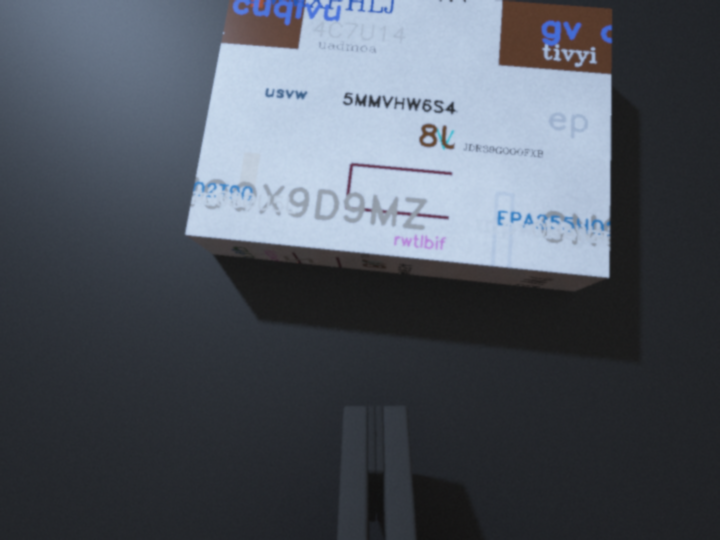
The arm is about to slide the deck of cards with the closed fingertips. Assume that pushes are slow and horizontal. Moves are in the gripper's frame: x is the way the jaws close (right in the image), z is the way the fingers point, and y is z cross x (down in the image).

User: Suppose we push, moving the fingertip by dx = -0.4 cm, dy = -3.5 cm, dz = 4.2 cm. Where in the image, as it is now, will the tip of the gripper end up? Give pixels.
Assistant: (357, 191)

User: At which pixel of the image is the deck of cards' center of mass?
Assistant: (404, 136)

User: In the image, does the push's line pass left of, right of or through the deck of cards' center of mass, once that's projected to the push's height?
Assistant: Left of it

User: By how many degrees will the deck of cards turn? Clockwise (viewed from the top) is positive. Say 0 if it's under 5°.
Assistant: 7

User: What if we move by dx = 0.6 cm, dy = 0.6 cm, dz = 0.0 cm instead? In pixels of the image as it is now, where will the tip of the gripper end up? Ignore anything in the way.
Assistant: (403, 448)

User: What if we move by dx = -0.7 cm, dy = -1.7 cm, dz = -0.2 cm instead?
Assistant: (337, 391)
